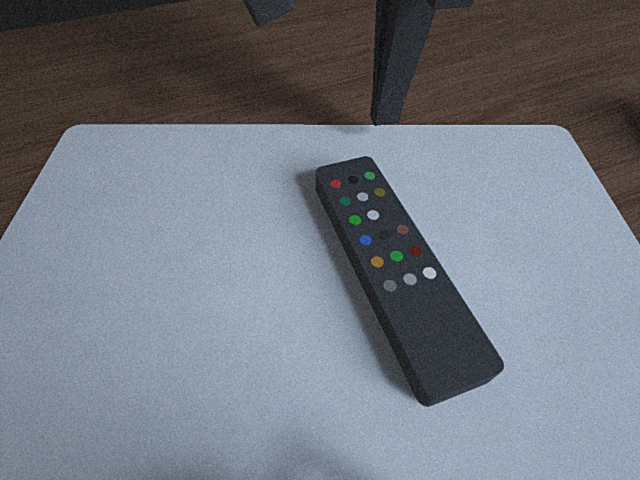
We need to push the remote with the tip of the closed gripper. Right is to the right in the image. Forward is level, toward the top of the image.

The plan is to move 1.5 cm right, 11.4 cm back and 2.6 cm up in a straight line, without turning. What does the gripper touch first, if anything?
Nothing
